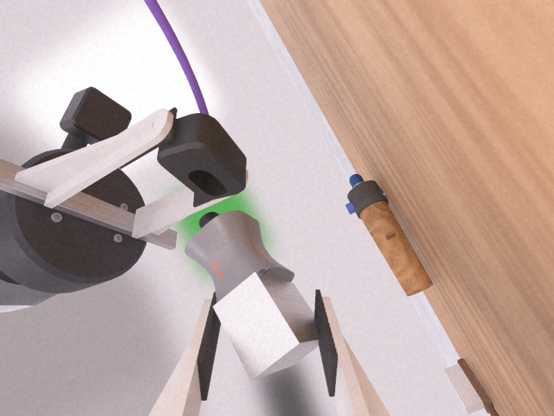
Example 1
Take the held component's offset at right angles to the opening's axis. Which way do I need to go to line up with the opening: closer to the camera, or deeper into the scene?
Closer to the camera.
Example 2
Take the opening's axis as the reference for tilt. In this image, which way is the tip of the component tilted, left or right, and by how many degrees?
Left, 29 degrees
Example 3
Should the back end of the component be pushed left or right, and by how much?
Left, 29°
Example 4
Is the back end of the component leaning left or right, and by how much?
Right, 29°
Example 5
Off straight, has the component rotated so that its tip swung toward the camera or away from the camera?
Away from the camera
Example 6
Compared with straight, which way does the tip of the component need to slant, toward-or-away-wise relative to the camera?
Toward the camera
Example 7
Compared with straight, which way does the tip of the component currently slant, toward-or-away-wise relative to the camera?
Away from the camera
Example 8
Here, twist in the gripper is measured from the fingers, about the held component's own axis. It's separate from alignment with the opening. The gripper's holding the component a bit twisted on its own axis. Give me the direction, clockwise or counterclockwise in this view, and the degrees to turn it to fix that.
Clockwise, 28°
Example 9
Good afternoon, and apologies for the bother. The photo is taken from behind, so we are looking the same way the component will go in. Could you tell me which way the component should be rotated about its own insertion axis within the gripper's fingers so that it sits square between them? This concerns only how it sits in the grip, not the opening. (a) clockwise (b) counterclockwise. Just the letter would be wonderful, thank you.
a
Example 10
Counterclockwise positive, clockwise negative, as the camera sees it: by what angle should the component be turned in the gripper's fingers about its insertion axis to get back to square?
-28°
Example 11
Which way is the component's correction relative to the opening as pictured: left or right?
Left
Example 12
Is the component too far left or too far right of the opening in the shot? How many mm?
Right, 4.2 mm
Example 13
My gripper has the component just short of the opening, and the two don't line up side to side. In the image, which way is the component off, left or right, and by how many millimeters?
Right, 4.2 mm
